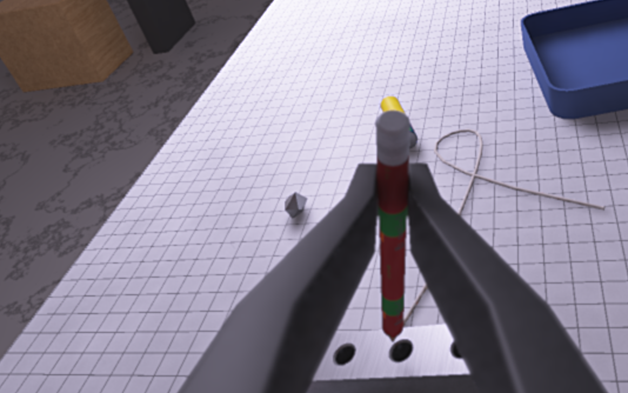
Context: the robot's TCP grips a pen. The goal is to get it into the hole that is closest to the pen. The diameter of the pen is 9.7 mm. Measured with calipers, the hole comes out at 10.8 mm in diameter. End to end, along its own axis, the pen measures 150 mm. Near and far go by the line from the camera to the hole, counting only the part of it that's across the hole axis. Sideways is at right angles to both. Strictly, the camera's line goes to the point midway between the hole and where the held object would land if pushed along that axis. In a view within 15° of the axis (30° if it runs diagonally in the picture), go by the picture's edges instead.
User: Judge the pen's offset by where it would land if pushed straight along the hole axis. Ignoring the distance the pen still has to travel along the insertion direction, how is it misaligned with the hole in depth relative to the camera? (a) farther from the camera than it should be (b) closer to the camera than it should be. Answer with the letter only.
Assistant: a

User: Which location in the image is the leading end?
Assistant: (392, 341)

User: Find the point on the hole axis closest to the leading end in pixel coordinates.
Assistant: (395, 342)

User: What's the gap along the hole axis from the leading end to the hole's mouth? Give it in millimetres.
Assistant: 6.5 mm

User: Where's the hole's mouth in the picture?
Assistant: (401, 350)

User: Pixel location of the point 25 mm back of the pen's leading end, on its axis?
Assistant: (392, 317)

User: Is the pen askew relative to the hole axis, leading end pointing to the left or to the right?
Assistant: left

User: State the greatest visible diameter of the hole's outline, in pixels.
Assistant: 24

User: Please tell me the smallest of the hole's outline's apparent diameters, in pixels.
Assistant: 17

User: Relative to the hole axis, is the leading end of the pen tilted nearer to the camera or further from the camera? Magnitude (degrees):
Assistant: 26.4 degrees further

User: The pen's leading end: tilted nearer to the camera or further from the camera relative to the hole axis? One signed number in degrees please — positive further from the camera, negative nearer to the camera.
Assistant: 26.4

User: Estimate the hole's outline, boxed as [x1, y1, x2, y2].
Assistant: [390, 340, 411, 361]

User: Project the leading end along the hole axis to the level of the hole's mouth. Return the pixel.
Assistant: (398, 349)

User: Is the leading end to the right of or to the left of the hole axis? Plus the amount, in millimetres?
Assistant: 0.8 mm left

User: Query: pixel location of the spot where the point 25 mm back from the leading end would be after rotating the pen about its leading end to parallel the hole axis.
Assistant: (369, 306)
